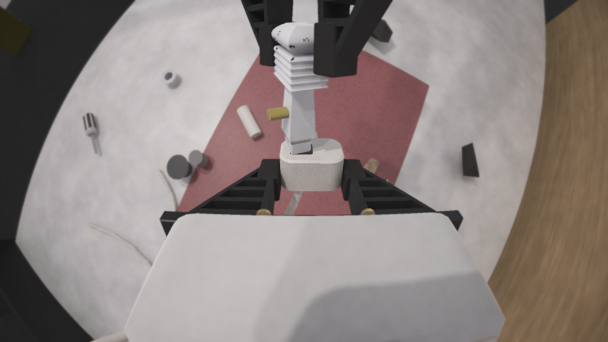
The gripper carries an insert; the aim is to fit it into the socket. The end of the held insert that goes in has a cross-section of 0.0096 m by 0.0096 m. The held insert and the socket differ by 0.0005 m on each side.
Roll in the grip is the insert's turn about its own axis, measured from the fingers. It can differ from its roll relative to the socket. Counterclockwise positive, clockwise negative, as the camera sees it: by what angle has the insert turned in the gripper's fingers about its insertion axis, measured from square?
-20°
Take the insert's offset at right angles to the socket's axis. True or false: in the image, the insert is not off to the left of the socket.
False
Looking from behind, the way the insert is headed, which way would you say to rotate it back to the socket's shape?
Clockwise.
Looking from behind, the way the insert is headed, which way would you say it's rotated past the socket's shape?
Counterclockwise.
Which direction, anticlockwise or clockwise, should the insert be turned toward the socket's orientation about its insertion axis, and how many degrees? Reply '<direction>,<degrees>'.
clockwise,21
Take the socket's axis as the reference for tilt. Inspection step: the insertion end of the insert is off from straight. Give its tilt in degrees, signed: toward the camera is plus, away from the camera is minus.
-6°
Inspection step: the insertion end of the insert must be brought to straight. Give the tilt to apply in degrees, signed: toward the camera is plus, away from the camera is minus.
6°
